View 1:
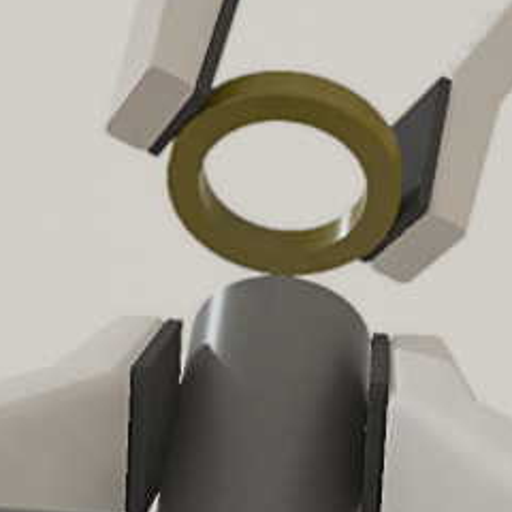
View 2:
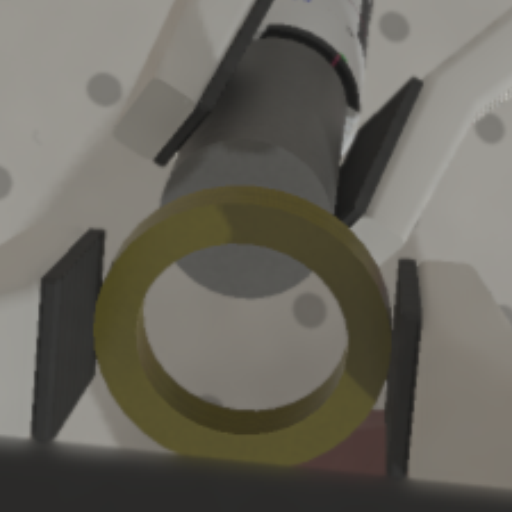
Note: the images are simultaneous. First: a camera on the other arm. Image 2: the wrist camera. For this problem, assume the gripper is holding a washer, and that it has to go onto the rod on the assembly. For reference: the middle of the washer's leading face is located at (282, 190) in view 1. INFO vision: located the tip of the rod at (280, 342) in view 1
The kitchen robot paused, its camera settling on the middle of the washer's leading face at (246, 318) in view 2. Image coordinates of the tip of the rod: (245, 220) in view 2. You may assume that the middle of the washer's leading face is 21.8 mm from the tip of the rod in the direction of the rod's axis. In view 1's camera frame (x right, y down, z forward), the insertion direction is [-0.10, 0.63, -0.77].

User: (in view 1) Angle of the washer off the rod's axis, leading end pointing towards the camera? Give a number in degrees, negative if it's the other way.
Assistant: 0
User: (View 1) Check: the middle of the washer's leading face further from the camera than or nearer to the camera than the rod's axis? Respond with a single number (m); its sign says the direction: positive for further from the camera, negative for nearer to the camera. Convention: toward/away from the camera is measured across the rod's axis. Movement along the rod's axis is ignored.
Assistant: -0.0014
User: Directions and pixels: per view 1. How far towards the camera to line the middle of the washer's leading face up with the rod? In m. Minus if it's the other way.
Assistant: -0.0014
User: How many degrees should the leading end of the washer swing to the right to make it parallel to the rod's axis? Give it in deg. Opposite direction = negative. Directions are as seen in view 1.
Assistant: 0
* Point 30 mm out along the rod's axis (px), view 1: (304, 156)
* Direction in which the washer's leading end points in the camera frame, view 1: [-0.10, 0.63, -0.77]
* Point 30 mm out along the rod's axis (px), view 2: (207, 367)
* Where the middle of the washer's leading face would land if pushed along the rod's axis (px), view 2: (268, 218)
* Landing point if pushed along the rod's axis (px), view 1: (262, 329)
